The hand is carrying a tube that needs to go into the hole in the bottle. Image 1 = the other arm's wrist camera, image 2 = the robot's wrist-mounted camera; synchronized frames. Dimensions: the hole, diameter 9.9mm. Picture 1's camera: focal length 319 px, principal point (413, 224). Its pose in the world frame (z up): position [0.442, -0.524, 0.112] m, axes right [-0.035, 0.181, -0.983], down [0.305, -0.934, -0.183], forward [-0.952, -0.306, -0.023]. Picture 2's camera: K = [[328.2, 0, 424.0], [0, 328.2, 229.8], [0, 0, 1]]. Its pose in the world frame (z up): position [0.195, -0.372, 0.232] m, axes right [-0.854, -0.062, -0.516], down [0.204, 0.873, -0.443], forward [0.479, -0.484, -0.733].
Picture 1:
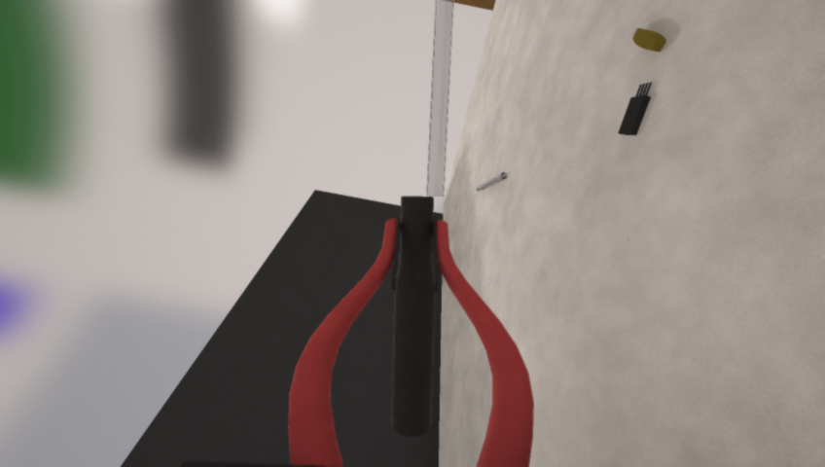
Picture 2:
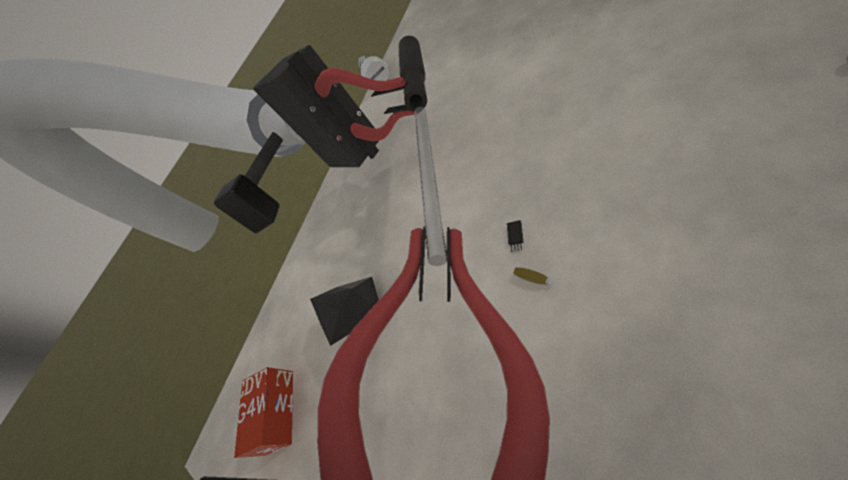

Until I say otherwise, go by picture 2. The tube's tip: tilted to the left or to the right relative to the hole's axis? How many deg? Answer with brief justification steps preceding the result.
Tip at (420, 112)
50 mm back along its center line: (425, 152)
If it were straight, that would be at (425, 151)
The difference has a component of 0.9 px to the left
At about 1.66 px/mm, that's 0.9 / 1.66 = 0.5 mm
Its back end leans asin(0.5 / 50) = 1° that way, so its tip points to the right
Answer: 1° right
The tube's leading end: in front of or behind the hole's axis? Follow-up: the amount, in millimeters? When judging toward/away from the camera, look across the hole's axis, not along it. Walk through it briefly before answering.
Picture 2: tip at (420, 112), hole at (415, 101)
Picture 1: tip at (435, 196), hole at (417, 196)
Let g be the gap along the axis, d the offset away from picture 2's camera, and s the offset to the right in picture 2
s ≈ 2.1 mm
In picture 2 it looks 7.7 mm out along the axis: 0.41 g + 0.91 d - 0.01 s = 7.7
In picture 1 it looks 0.3 mm out along the axis: 1.0 g + 0.01 d - 0.03 s = 0.3
Solving: g = 0.3 mm, d = 8.4 mm
Answer: 8.4 mm behind
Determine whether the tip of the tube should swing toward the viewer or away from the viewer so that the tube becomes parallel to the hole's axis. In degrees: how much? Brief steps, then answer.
If it were straight, the tube would be seen about 26° from end-on
It's seen about 27° from end-on
Its back end leans 27 - 26 = 1° away from the viewer, so its tip points toward the viewer
Answer: 1° away
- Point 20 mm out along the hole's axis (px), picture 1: (418, 155)
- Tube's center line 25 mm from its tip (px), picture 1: (437, 143)
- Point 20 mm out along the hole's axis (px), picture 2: (417, 114)
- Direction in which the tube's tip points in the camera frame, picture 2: [-0.07, -0.73, 0.68]
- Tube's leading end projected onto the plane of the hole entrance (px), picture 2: (420, 112)
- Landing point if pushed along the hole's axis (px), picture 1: (435, 196)
